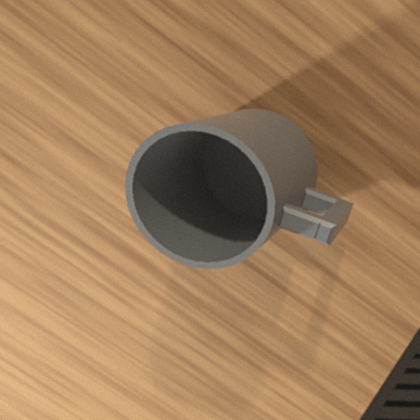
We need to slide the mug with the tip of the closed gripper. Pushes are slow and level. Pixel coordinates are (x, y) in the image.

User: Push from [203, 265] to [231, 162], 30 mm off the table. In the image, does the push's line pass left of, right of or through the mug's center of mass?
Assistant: Left of it

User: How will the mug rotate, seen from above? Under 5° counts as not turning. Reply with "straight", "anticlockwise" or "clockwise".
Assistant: clockwise
